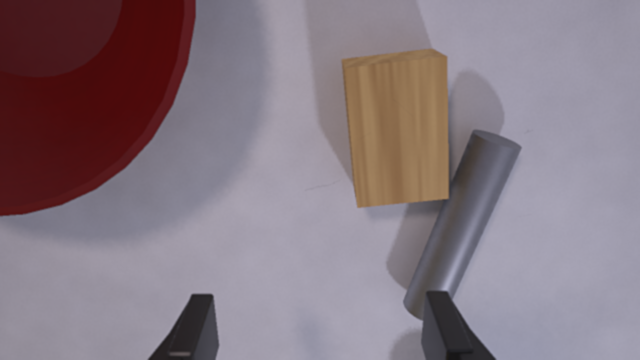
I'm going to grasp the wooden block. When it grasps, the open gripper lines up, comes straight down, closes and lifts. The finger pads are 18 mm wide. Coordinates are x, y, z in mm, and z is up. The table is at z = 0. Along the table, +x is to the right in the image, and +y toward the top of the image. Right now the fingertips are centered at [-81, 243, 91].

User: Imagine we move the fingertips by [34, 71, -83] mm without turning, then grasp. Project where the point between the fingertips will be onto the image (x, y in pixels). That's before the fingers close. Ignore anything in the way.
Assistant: [401, 46]

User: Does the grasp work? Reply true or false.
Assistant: true
